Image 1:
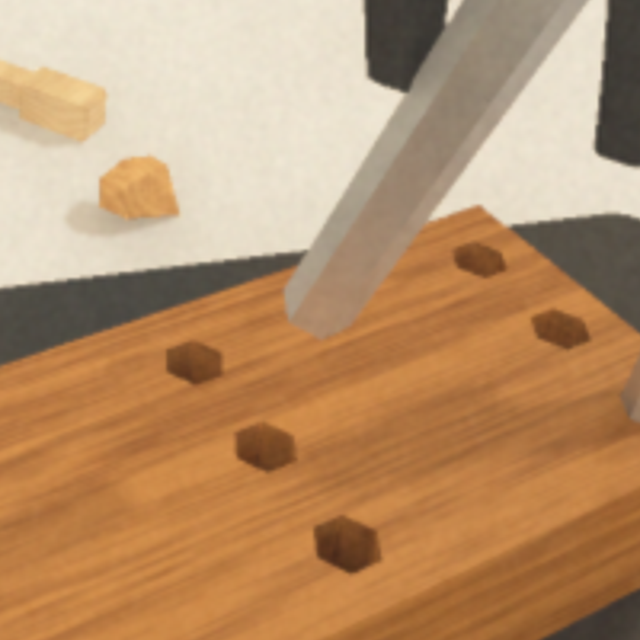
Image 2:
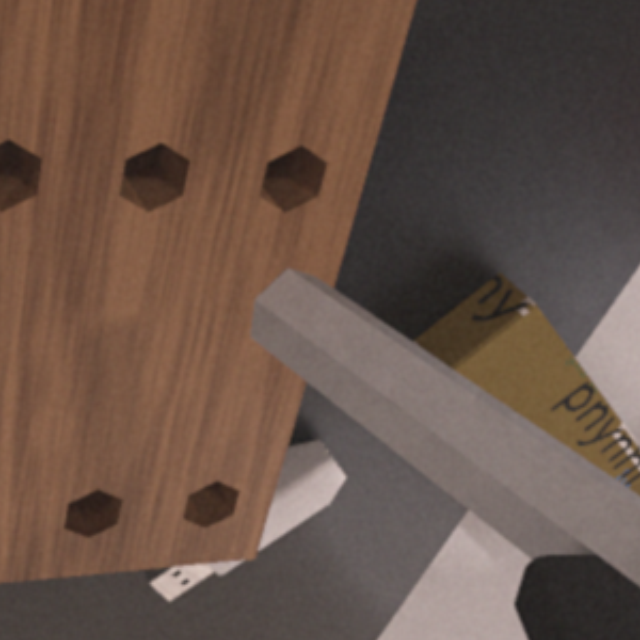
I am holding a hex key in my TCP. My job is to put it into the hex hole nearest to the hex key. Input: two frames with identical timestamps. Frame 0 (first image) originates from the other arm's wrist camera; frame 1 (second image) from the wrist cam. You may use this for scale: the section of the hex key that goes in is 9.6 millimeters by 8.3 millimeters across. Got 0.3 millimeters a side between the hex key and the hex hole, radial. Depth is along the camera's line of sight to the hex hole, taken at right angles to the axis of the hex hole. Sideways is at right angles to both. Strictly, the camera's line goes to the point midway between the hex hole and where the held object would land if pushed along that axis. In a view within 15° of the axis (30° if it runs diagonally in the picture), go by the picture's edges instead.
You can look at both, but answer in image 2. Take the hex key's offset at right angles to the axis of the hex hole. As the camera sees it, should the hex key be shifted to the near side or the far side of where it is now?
the near side
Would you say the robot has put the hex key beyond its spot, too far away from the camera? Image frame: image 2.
Yes
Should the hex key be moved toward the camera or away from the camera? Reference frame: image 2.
toward the camera
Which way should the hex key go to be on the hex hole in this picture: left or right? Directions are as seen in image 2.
left
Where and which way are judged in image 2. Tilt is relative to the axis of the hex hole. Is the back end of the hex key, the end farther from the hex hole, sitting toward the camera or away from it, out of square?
Away from it
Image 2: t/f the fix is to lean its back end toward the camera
true
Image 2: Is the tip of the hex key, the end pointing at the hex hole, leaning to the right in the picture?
No
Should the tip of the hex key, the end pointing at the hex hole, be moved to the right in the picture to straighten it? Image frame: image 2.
Yes
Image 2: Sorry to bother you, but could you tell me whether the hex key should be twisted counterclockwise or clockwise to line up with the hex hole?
Clockwise
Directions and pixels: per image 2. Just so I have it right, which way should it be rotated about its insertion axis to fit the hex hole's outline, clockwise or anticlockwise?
Clockwise
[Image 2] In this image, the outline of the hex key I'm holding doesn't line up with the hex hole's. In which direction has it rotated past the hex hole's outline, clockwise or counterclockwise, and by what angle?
Counterclockwise, 7°.
